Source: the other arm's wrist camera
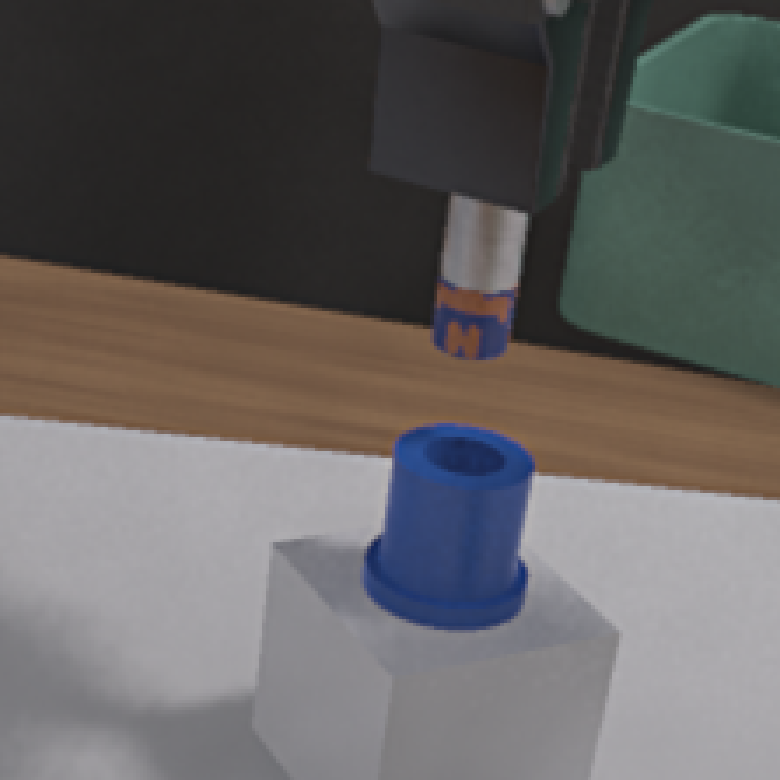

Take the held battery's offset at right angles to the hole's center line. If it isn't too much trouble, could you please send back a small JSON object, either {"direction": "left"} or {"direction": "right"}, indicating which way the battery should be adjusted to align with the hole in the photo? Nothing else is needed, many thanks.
{"direction": "right"}
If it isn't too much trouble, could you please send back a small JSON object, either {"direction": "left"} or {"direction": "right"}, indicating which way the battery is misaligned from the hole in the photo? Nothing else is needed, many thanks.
{"direction": "left"}
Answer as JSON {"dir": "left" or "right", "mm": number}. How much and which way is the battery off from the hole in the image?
{"dir": "left", "mm": 1.8}
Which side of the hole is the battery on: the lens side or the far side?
the far side
